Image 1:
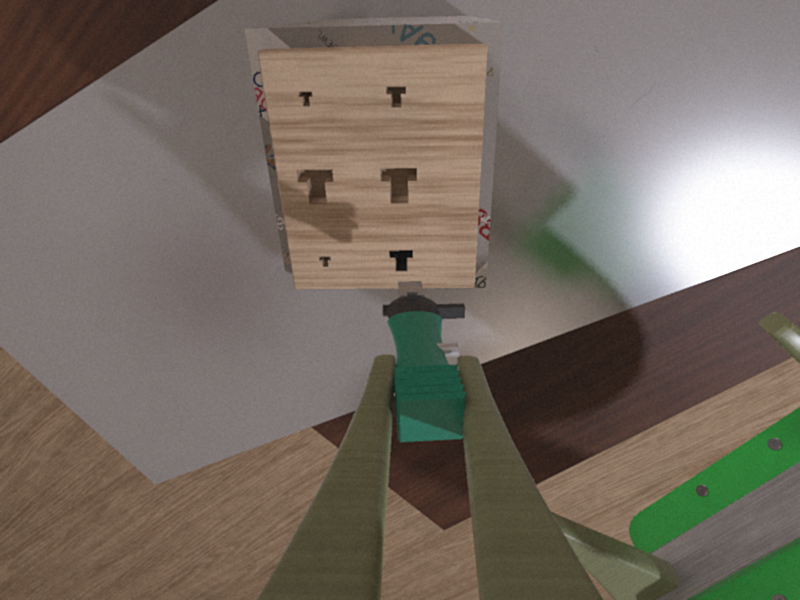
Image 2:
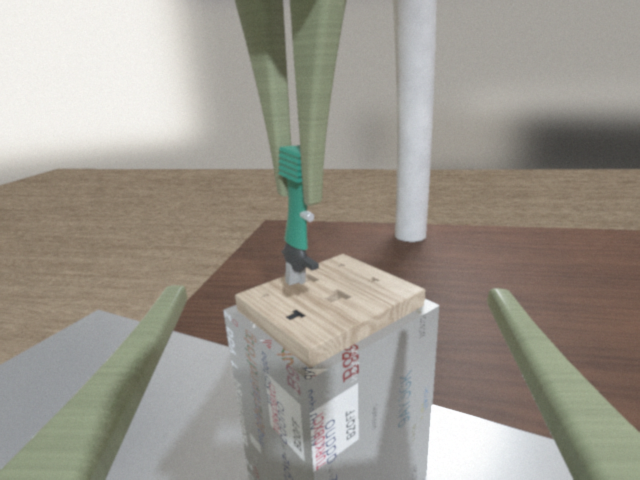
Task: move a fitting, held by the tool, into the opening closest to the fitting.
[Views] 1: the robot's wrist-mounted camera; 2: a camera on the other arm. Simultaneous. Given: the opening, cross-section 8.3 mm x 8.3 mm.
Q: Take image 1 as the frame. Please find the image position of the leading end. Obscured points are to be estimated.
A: (409, 291)
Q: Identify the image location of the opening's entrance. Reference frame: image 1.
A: (401, 261)
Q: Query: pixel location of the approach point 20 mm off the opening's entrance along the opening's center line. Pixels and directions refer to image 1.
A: (399, 289)
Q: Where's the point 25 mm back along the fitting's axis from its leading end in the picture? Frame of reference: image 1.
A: (416, 331)
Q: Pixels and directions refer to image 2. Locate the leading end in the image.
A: (294, 281)
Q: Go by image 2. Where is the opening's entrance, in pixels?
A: (294, 315)
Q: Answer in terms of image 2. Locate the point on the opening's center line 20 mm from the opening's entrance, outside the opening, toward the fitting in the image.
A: (291, 278)
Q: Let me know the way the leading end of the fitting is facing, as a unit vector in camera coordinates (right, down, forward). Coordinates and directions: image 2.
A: [-0.06, 0.91, 0.40]
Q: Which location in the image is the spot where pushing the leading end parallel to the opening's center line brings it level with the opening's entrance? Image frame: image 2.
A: (296, 318)
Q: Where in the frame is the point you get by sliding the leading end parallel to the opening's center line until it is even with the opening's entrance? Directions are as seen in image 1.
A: (410, 263)
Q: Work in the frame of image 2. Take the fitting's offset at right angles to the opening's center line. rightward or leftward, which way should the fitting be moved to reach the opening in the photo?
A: leftward
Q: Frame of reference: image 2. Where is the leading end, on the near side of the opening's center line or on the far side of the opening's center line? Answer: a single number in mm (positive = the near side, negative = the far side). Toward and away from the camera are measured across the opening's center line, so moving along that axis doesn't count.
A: +3.2
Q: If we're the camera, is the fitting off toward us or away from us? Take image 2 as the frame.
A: toward us
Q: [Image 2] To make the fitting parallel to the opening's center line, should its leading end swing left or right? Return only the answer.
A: right
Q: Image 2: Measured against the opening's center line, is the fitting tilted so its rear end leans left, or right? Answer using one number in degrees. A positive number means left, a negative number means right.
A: -6
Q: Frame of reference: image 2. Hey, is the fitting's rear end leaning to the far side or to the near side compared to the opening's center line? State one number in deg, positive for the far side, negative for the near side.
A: -2
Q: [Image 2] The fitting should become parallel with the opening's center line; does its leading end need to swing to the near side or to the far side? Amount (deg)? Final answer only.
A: near side, 2 deg
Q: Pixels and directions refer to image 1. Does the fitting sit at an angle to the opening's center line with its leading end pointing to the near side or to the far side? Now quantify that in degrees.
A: far side, 4 deg
